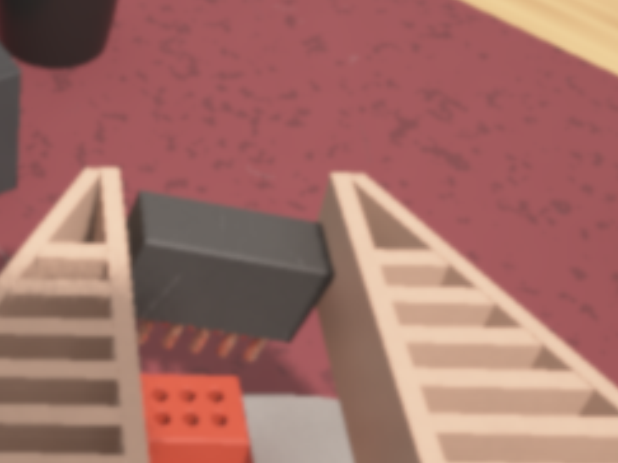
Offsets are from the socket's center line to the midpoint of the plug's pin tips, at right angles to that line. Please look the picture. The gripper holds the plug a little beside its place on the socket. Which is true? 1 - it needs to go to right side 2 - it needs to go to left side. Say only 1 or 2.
2
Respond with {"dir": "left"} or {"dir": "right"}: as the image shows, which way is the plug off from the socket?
{"dir": "right"}
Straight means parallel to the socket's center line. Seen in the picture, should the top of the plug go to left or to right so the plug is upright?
left
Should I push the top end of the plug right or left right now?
Left
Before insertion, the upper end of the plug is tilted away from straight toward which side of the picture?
Right
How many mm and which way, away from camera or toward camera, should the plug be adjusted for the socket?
5 mm toward the camera.
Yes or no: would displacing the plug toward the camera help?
Yes
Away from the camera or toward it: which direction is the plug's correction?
Toward the camera.
